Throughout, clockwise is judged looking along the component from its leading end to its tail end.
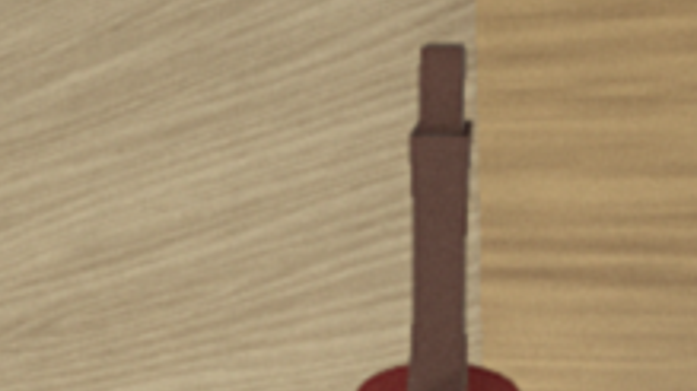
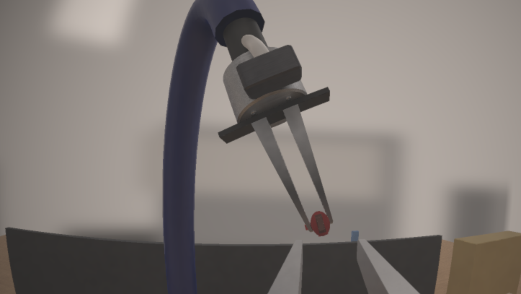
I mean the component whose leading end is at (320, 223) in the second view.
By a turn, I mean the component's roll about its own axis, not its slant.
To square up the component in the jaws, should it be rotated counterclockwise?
yes
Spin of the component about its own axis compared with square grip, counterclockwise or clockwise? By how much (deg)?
clockwise, 7.4°
